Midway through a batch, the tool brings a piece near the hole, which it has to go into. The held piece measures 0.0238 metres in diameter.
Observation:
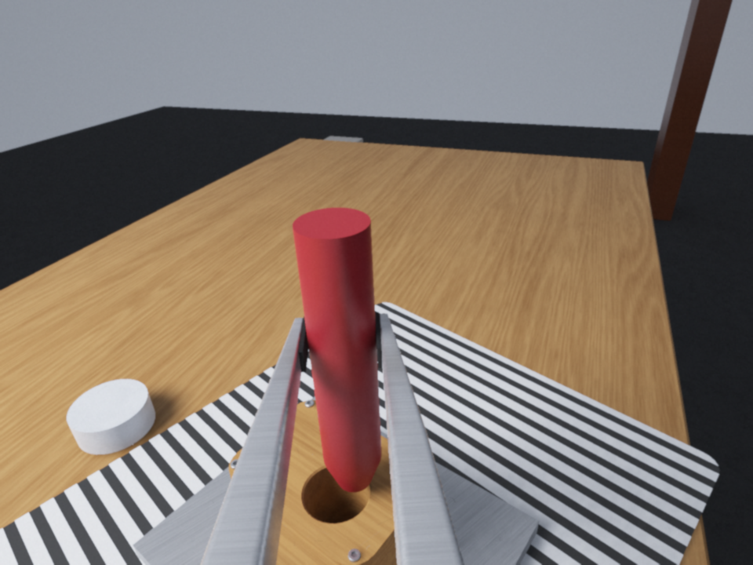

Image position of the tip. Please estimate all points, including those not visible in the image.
(354, 477)

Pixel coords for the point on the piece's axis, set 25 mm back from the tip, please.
(350, 435)

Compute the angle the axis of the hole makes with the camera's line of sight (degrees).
37.4

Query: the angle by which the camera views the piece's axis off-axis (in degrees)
38.5

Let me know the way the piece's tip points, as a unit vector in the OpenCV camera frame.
[0.04, 0.86, 0.51]

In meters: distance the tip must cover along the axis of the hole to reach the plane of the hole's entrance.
0.006 m

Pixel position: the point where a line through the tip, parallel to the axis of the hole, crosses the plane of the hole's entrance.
(355, 487)
